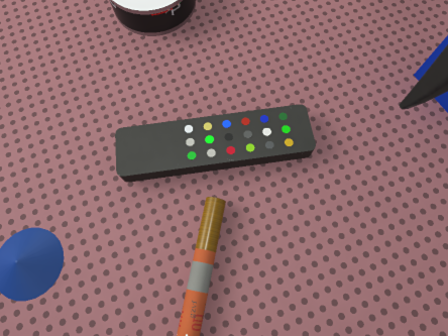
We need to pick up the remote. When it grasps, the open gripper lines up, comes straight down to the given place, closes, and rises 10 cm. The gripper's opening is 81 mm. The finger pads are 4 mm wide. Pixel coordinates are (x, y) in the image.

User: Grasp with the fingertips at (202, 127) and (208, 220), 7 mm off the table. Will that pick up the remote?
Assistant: No.
